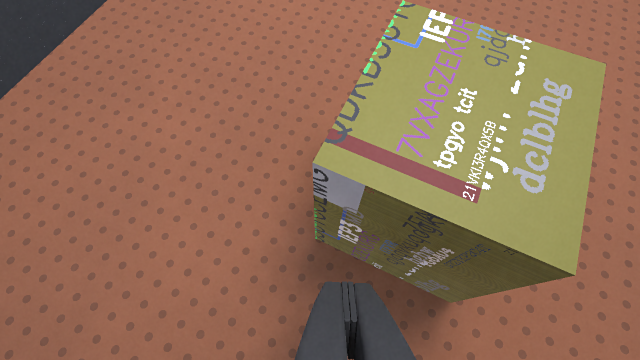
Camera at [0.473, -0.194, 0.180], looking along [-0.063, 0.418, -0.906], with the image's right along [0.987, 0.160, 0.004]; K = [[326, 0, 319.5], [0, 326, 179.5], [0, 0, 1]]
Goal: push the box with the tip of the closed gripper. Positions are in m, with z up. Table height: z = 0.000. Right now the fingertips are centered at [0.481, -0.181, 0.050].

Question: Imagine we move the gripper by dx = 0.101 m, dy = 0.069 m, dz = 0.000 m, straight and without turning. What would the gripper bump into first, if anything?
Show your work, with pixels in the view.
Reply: Path of the gripper's tip: [346, 299] to [589, 174]
Height above the table: 0.050 m to 0.050 m
After 0.027 m, a finger hits the box at [430, 253].
Answer: The box

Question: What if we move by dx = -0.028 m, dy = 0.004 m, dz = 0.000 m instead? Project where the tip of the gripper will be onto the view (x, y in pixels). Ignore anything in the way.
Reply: [275, 276]

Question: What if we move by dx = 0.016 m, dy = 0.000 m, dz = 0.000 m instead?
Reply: [387, 306]

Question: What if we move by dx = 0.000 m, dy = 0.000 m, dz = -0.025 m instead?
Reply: [341, 304]
